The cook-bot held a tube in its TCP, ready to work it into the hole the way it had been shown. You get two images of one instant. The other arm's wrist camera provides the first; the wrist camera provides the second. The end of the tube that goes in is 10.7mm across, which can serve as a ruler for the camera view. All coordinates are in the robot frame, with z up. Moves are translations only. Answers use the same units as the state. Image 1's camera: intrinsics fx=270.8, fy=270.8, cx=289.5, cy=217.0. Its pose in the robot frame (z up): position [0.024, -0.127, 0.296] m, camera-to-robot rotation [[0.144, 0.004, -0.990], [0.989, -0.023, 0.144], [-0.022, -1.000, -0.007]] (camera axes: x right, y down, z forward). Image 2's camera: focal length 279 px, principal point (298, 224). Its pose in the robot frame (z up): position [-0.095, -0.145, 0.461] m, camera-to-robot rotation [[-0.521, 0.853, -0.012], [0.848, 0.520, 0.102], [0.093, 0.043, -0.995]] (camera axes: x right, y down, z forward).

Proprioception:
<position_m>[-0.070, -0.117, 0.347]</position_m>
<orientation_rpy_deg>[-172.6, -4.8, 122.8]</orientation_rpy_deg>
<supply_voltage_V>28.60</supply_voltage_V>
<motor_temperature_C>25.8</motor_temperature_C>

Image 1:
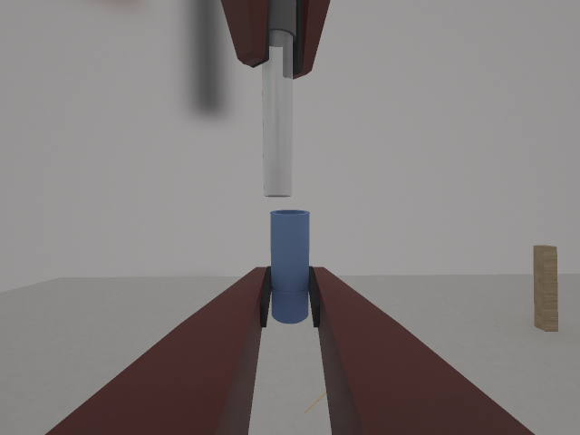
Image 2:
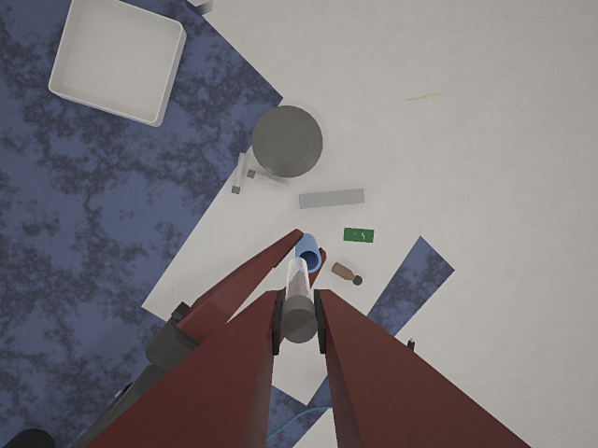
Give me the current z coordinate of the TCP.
0.347
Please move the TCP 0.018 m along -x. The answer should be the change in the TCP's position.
[-0.018, 0.000, 0.000]
